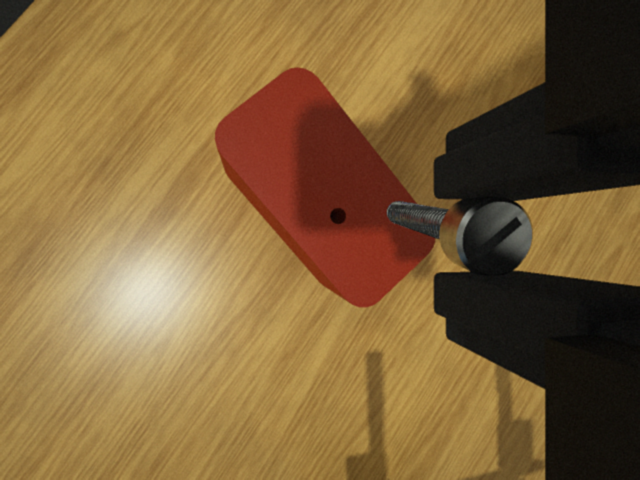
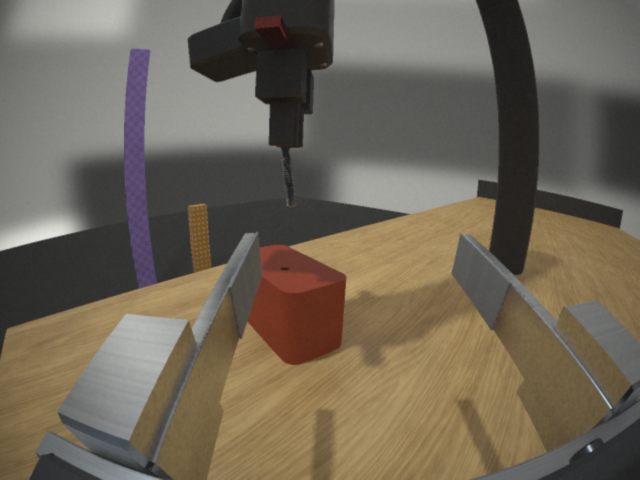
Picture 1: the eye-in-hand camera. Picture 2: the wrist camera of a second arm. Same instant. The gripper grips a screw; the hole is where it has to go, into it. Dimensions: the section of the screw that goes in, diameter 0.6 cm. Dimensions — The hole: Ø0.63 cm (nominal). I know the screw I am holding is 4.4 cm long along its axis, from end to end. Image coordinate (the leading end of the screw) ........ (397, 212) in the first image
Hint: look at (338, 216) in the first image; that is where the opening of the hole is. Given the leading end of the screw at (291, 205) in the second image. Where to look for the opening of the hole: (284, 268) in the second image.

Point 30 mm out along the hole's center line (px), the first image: (364, 210)
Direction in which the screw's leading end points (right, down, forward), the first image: [-0.10, -0.15, 0.98]
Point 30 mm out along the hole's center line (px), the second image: (284, 224)
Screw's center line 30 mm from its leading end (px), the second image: (286, 157)
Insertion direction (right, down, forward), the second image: [-0.03, 0.95, 0.30]
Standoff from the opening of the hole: 42.5 mm
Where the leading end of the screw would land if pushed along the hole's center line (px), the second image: (291, 270)
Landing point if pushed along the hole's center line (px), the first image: (350, 219)
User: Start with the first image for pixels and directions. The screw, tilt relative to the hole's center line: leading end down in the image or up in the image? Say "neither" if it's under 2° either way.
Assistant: Up
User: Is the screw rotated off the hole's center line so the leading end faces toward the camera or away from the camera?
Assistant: Away
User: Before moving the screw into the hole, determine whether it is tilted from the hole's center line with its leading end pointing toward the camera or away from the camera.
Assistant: Away
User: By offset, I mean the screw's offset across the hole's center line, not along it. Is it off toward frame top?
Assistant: No
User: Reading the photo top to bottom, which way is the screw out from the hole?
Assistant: Toward the bottom
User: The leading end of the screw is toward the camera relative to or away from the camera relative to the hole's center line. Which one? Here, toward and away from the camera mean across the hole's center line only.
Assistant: Away
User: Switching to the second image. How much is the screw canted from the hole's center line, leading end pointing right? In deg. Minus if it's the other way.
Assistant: 7
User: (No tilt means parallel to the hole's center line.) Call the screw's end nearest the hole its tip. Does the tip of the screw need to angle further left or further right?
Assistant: Further left
